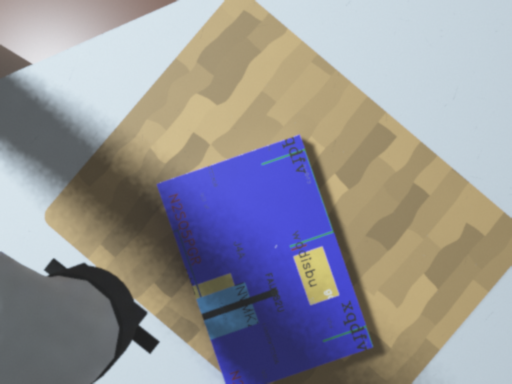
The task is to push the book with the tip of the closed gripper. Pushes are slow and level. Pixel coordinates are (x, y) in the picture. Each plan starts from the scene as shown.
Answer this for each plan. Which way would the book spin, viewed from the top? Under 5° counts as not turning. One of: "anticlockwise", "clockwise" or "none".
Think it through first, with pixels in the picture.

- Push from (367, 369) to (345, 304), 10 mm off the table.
Center of mass: (264, 264)
Looking along the push, its line passes 58 mm right of the center of mass.
Pushing on the right turns it counterclockwise.
Answer: anticlockwise

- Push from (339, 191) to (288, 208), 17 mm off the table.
Center of mass: (264, 264)
Looking along the push, its line passes 42 mm right of the center of mass.
Pushing on the right turns it counterclockwise.
Answer: anticlockwise

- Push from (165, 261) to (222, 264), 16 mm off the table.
Center of mass: (264, 264)
Looking along the push, its line passes 2 mm right of the center of mass.
That leaves almost no lever to turn it.
Answer: none
